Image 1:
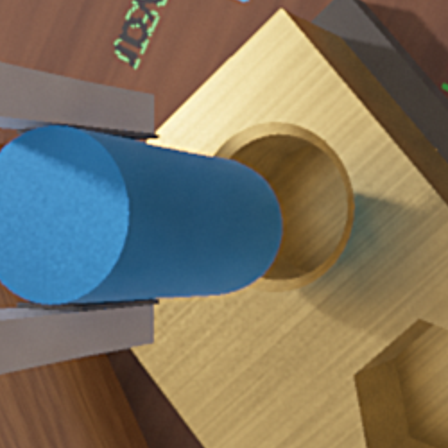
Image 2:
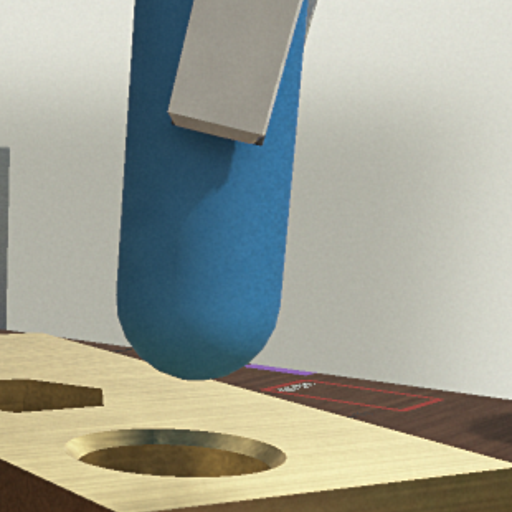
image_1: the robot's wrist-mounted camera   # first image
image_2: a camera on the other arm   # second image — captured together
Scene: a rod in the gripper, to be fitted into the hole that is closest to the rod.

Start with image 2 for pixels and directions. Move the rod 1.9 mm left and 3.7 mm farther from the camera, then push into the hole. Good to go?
No. That move goes the wrong way. Tilt the rod's tail end 2 degrees farther from the camera, pivoting on its leading end. Move the rod 1.9 mm left and 3.7 mm closer to the camera. Then slide it straight in.
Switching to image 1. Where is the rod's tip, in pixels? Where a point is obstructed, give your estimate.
(243, 228)
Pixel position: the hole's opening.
(273, 207)
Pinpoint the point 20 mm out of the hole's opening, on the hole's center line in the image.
(226, 205)
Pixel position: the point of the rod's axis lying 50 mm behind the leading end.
(74, 216)
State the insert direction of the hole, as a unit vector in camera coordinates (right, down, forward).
[0.30, -0.01, 0.95]
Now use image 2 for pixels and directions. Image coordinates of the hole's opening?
(174, 451)
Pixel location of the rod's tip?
(191, 377)
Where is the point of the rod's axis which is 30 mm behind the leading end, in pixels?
(208, 160)
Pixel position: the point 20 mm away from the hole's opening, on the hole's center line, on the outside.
(180, 307)
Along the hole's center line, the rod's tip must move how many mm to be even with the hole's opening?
9.8 mm
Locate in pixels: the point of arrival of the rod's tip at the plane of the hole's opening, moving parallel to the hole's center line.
(188, 446)
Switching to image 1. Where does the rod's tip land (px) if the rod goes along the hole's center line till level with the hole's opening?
(266, 228)
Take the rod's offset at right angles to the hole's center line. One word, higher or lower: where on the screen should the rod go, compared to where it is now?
higher
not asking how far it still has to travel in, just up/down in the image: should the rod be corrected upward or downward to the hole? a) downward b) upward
b
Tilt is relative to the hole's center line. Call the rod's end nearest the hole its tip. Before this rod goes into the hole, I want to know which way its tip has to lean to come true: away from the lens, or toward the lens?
Away from the lens
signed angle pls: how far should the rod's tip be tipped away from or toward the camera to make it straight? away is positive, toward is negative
+2°
